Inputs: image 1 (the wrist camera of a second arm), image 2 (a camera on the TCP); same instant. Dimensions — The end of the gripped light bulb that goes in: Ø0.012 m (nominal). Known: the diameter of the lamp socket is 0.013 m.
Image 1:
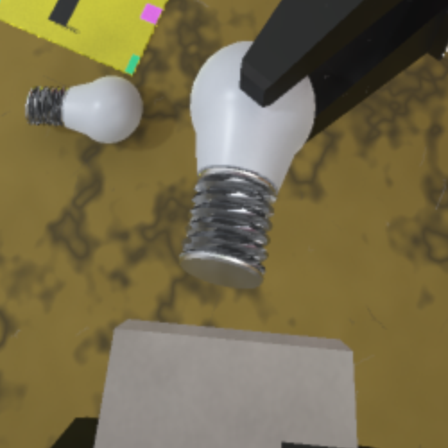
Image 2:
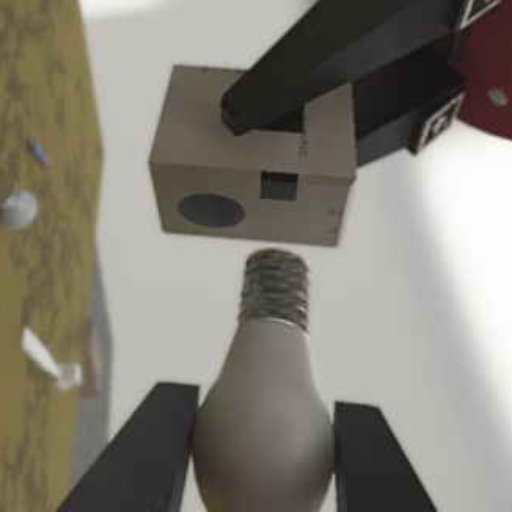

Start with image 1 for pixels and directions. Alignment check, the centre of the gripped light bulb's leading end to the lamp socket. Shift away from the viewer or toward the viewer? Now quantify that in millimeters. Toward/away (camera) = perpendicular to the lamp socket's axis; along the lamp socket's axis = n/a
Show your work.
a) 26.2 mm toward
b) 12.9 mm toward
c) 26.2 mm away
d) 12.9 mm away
Image 1: leading end at (220, 274), lamp socket at (225, 363)
Image 2: leading end at (277, 265), lamp socket at (211, 211)
Let g be the gap along the axis, d the offset away from image 1's camera, and s the offset to the right in image 1
s ≈ -1.5 mm
In image 1 it looks 9.5 mm out along the axis: 0.99 g - 0.13 d = 9.5
In image 2 it looks 13.0 mm across the axis (right is positive): -0.99 d - 0.13 s = 13.0
Solving: g = 7.9 mm, d = -12.9 mm
=> d
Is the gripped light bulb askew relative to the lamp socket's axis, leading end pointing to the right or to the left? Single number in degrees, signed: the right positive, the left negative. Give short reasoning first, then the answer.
Leading end at (220, 274)
20 mm back along its center line: (247, 132)
If it were straight, that would be at (231, 128)
The difference has a component of 15.9 px to the right
At about 6.5 px/mm, that's 15.9 / 6.5 = 2.4 mm
Its back end leans asin(2.4 / 20) = 7° that way, so its leading end points to the left
=> -7
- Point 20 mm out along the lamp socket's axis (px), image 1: (235, 211)
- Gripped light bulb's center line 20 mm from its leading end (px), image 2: (266, 402)
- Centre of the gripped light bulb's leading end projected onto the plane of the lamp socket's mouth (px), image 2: (279, 220)
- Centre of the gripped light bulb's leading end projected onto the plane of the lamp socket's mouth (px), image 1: (214, 346)
